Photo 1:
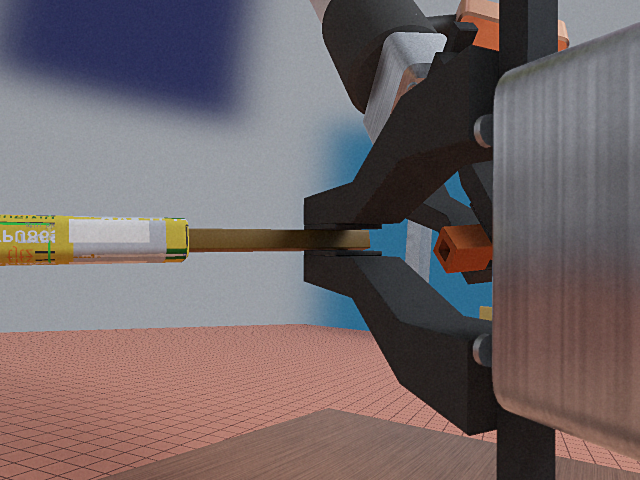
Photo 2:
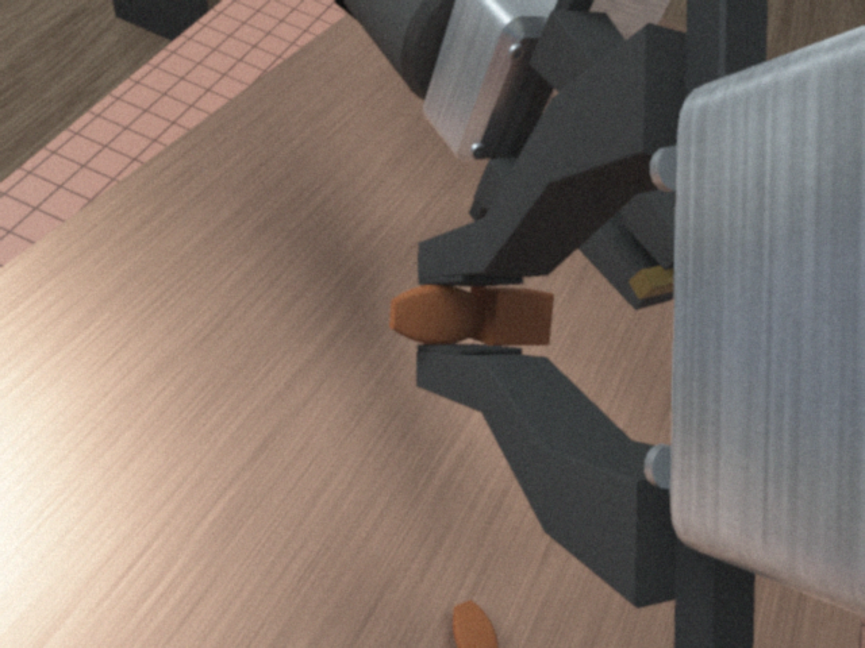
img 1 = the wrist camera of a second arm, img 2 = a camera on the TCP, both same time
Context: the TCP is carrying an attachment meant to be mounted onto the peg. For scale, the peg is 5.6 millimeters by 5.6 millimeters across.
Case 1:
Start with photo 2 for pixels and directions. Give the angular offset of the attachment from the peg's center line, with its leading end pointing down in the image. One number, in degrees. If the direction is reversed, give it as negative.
11.2
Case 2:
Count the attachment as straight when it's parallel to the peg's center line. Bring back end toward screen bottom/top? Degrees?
Toward screen bottom, 11.2°
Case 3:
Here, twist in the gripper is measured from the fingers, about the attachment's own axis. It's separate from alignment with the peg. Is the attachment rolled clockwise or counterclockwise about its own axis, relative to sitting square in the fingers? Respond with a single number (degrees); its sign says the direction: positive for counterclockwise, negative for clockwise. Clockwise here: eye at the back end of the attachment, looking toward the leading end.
-7.4
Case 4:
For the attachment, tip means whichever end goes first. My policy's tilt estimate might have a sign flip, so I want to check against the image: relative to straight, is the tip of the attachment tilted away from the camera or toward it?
The tip is tilted toward the camera.
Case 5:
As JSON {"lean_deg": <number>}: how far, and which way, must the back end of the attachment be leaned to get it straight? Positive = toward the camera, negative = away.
{"lean_deg": 2.1}
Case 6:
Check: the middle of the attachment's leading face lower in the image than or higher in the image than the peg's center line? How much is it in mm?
lower, 2.0 mm
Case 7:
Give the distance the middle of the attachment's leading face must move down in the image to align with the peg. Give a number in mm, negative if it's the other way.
-2.0
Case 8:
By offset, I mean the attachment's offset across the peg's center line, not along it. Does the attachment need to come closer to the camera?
Yes.
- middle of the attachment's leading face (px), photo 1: (444, 250)
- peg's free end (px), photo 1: (365, 240)
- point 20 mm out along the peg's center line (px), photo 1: (417, 240)
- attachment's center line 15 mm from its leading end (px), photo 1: (482, 246)
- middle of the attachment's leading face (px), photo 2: (537, 316)
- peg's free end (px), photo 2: (640, 284)
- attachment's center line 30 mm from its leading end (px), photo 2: (419, 314)
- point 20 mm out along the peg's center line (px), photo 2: (580, 297)
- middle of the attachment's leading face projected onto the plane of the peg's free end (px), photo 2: (634, 294)
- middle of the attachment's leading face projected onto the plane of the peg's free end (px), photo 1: (364, 251)
